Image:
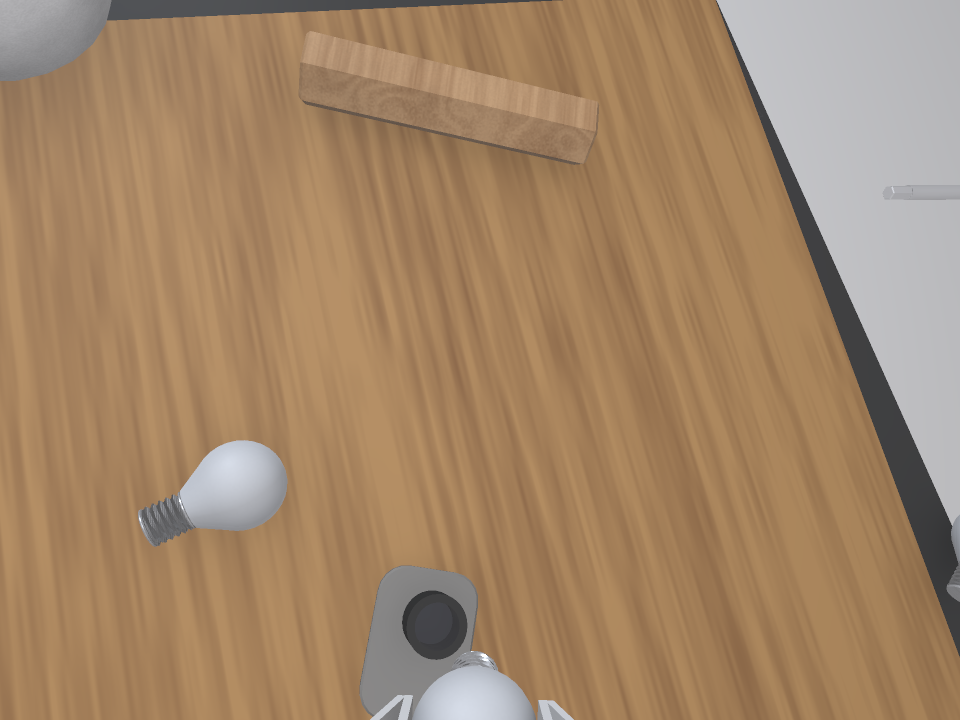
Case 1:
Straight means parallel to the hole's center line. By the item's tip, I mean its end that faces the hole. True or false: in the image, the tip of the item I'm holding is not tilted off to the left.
True

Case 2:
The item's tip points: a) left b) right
b

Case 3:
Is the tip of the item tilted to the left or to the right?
The tip is tilted to the right.

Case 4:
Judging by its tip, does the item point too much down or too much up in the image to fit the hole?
up

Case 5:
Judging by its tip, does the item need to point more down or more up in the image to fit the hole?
down

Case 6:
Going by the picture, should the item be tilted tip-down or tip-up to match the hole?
tip-down

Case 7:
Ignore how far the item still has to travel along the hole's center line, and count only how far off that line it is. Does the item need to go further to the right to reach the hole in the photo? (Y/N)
N

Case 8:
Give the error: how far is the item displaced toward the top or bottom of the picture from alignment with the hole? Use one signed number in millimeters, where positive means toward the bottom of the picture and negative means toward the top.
+6.8 mm

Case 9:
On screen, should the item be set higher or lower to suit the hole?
higher

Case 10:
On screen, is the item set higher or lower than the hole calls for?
lower
